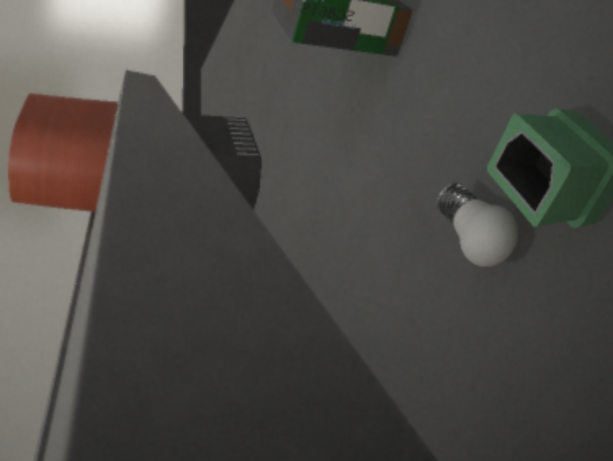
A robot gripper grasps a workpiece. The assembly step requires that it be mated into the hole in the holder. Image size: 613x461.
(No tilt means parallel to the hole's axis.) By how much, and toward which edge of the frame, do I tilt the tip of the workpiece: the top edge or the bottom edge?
1.6° toward the bottom edge
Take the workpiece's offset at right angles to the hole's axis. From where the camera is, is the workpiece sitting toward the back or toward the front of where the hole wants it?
front
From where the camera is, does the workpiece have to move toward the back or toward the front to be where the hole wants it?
back
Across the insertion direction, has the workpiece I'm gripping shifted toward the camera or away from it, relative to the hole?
It has shifted toward the camera.
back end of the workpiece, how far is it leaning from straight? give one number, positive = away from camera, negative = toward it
+3.5°
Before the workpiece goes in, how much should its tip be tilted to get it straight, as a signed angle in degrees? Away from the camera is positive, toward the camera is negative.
+3.5°
